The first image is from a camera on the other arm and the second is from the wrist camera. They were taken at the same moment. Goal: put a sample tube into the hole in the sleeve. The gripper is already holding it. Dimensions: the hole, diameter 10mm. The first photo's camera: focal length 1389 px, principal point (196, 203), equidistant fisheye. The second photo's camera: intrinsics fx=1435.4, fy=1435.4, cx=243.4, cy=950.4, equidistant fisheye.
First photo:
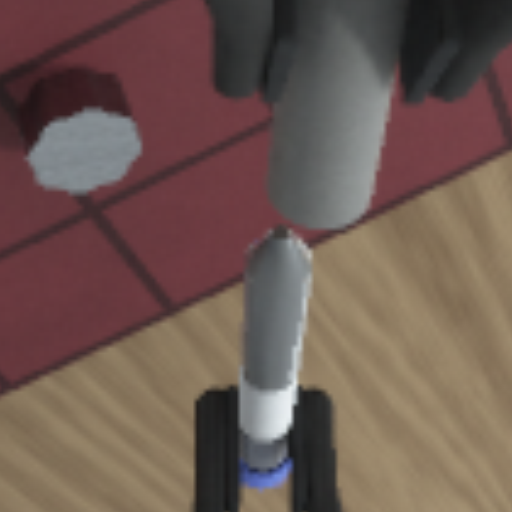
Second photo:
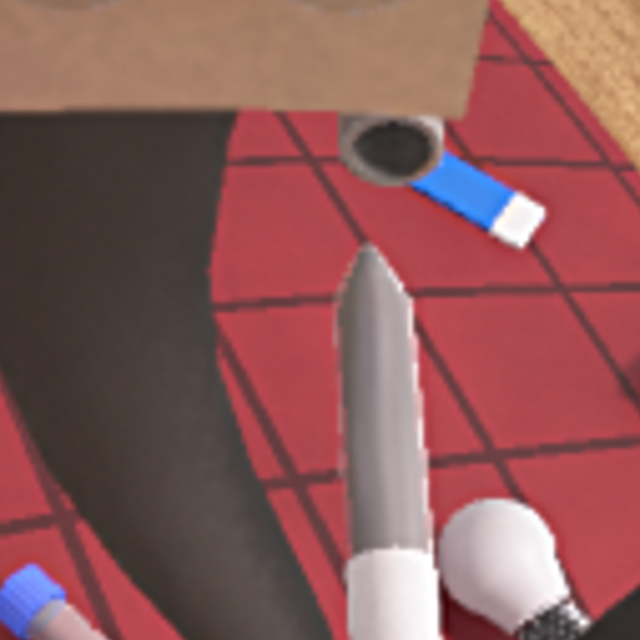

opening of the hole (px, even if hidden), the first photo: (318, 188)
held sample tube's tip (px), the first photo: (281, 232)
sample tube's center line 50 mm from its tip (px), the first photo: (268, 382)
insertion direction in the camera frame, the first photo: [0.02, -0.59, -0.80]
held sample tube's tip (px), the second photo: (367, 250)
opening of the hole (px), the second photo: (392, 151)
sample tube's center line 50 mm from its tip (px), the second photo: (393, 625)
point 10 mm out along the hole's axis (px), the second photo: (396, 204)
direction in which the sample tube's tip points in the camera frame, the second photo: [-0.02, -0.98, 0.19]
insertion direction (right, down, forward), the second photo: [0.01, -0.96, 0.28]
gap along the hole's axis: 14.6 mm
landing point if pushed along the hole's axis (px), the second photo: (362, 171)
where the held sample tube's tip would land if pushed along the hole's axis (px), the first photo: (289, 164)
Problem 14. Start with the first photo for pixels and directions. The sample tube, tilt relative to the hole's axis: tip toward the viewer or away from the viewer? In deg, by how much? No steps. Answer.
toward, 5.9°
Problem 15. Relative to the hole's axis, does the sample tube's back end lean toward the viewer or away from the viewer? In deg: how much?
away, 5.9°
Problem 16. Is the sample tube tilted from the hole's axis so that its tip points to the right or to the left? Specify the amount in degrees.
left, 0.7°
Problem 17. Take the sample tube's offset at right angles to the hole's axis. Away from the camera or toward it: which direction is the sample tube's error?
Away from the camera.
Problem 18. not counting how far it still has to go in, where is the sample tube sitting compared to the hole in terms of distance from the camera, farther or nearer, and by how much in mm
farther, 3.1 mm
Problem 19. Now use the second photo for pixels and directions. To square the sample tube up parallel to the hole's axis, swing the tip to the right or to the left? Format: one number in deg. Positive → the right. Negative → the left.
+0.8
